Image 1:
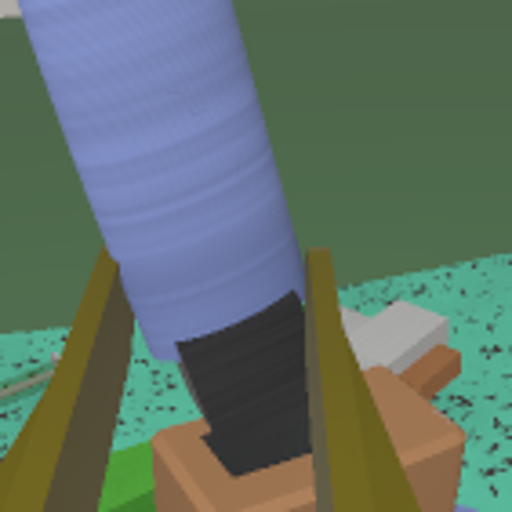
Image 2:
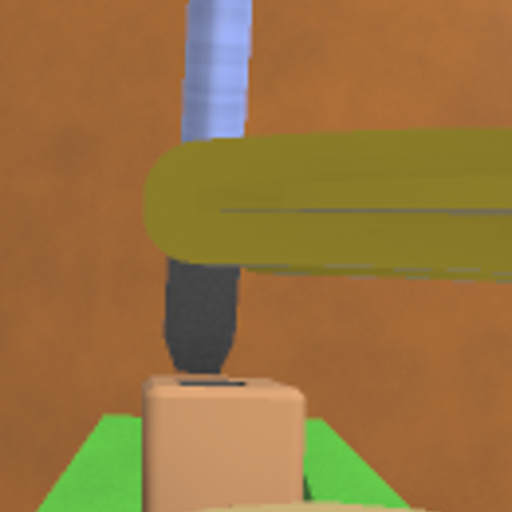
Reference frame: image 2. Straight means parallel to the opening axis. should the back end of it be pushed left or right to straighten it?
left
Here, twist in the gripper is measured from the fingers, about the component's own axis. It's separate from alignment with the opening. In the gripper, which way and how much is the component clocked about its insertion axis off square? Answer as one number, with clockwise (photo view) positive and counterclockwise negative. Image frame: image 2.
-24°
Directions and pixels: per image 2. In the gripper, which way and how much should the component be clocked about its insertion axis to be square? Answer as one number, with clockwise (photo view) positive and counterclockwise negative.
24°
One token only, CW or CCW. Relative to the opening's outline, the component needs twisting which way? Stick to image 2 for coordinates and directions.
CCW
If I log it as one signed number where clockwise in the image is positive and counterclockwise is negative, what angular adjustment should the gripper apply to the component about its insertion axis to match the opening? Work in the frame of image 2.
-5°
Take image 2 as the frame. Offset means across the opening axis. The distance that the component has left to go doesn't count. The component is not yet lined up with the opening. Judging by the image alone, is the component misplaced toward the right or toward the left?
Toward the left
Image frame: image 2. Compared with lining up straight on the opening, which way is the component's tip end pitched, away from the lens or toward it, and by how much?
Away from the lens, 17°
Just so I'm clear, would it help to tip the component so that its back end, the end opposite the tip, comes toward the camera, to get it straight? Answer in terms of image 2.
No
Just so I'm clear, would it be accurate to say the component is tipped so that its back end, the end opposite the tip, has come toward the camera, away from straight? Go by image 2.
Yes
